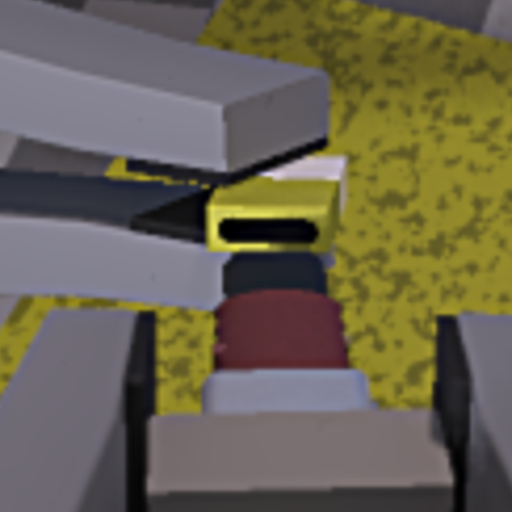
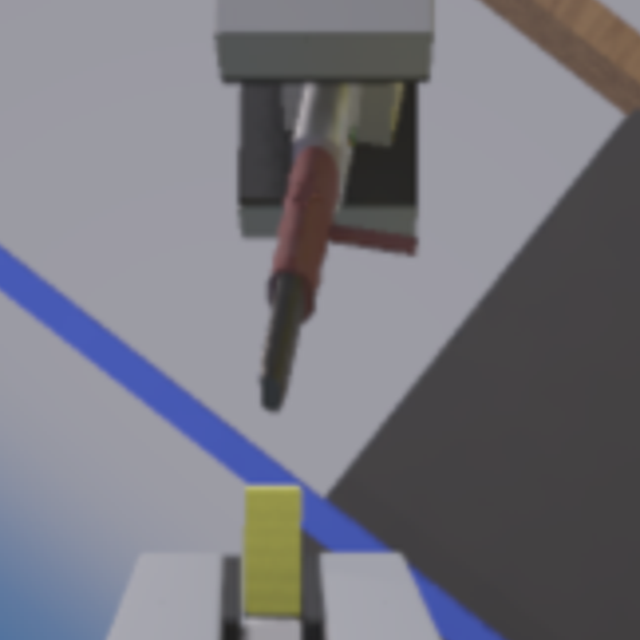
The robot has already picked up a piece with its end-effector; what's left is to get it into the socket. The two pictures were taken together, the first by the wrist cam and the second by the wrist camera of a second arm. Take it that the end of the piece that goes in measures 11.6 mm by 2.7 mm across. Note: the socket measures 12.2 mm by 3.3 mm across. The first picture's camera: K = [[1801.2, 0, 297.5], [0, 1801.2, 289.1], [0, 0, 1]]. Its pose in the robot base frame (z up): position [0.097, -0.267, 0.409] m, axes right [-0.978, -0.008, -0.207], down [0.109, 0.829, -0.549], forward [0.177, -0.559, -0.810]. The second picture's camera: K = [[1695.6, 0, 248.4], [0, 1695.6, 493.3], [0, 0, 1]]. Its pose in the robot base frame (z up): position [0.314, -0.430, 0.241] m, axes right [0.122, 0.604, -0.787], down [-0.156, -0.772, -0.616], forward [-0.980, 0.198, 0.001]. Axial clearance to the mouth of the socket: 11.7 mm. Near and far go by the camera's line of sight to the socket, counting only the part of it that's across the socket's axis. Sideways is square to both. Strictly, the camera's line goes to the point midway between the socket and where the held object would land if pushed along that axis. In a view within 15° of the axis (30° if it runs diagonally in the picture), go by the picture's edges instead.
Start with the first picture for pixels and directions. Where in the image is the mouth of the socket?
[267, 231]

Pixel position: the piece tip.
[273, 258]

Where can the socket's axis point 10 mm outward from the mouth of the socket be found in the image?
[256, 258]

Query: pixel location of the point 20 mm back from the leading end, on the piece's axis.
[281, 351]

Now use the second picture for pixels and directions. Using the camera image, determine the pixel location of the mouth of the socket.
[274, 498]

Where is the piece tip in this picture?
[270, 395]

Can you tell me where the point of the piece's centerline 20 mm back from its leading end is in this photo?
[304, 234]

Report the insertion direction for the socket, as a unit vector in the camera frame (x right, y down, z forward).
[-0.02, 0.98, -0.17]

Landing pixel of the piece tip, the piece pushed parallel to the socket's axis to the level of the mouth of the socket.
[268, 501]

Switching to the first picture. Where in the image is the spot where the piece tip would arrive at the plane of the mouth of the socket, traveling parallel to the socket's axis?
[285, 226]

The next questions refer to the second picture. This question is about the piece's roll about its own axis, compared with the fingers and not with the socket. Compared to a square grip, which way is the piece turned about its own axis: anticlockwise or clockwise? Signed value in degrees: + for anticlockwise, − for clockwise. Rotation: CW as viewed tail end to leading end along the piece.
0

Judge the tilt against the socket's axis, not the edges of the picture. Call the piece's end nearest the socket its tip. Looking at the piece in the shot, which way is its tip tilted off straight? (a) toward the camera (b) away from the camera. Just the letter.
a

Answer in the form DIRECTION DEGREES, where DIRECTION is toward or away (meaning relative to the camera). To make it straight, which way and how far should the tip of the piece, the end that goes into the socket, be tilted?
away 10

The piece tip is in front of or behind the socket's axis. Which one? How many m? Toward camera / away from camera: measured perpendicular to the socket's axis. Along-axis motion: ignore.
Behind, 0.0022 m

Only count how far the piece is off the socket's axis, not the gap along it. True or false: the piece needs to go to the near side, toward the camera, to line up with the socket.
True

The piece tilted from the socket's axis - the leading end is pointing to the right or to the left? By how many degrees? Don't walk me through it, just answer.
Left, 10°

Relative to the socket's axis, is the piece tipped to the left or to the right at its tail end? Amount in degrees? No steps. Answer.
Right, 10°
